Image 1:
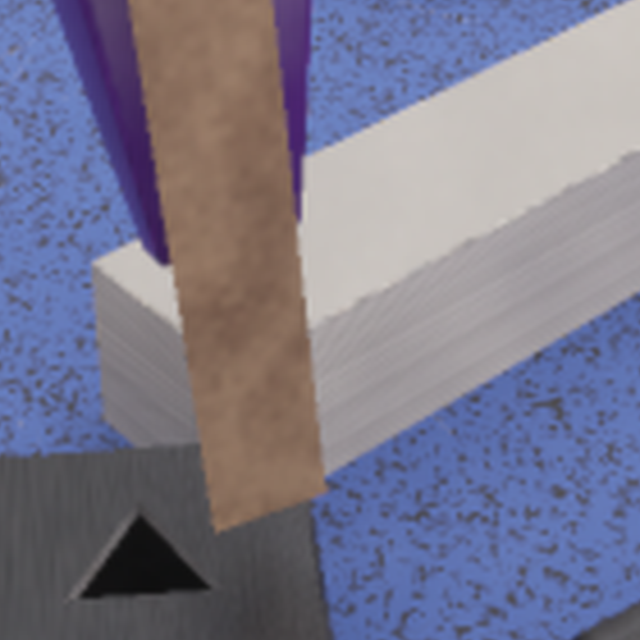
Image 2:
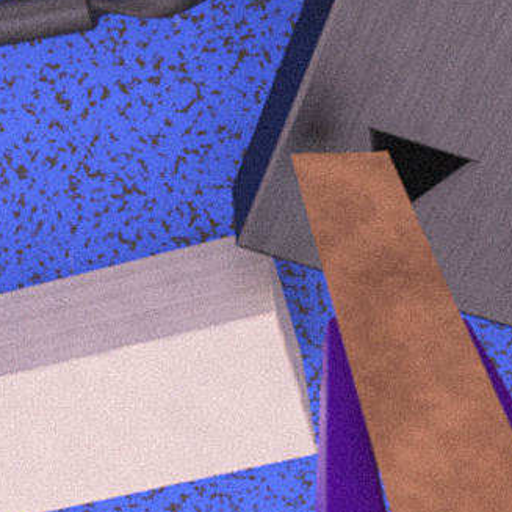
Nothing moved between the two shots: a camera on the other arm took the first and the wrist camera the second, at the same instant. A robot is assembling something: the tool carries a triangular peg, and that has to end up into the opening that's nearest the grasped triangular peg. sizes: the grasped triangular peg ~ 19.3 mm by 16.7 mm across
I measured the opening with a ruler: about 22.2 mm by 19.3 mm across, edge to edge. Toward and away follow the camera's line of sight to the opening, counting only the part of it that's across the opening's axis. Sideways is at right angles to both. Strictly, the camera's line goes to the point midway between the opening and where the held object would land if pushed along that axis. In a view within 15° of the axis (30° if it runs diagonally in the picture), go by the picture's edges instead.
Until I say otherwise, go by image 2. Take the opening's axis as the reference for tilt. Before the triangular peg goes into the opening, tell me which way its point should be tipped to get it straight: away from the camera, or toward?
Away
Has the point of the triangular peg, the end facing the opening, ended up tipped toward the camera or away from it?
Toward the camera
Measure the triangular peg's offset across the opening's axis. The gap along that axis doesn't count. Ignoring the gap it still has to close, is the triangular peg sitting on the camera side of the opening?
Yes
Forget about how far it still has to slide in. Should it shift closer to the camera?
No
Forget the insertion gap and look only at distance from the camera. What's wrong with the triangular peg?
Too close to the camera.
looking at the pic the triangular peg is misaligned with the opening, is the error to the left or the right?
to the left
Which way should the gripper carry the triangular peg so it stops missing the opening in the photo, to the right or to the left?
It should carry it to the right.
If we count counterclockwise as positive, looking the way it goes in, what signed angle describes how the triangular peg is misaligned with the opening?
18°
